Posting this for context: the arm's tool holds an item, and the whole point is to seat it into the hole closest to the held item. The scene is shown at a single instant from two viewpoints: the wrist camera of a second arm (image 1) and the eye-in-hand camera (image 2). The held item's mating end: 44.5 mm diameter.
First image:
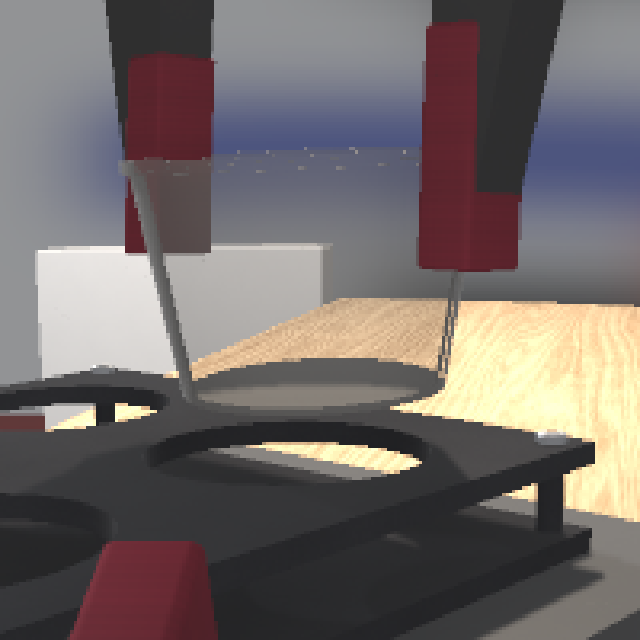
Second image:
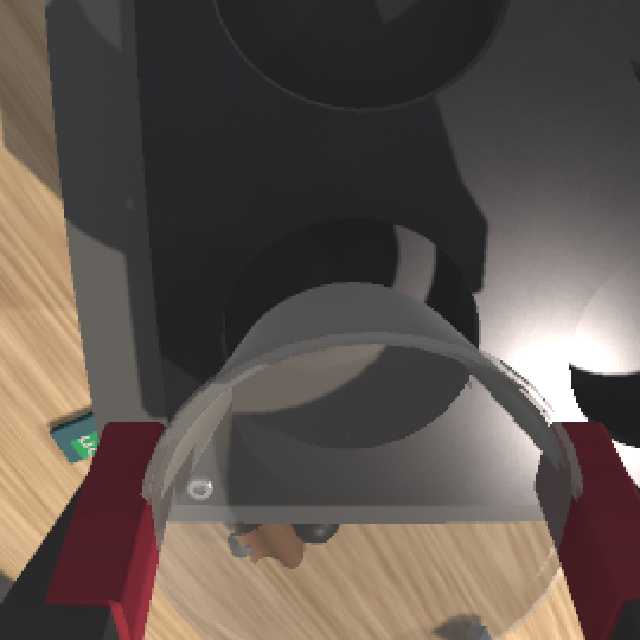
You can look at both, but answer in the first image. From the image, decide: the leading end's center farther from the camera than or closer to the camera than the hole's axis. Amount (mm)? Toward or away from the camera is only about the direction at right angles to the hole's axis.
farther, 4 mm
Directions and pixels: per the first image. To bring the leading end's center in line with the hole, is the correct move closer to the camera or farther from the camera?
closer
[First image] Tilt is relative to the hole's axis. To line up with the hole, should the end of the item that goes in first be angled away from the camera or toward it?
toward
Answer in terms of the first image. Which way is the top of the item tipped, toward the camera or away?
toward
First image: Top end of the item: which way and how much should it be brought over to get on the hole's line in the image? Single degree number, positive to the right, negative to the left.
1.7°
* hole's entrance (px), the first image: [287, 449]
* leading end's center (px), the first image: [314, 386]
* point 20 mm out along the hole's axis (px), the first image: [285, 331]
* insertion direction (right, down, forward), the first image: [-0.01, 0.96, 0.30]
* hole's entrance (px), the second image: [351, 342]
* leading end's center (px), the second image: [350, 399]
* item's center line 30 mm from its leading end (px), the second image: [360, 498]
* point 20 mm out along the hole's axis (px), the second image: [358, 397]
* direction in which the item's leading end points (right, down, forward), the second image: [0.00, -0.51, 0.86]
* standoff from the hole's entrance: 10 mm
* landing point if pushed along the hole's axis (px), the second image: [348, 372]
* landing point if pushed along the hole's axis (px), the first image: [315, 443]
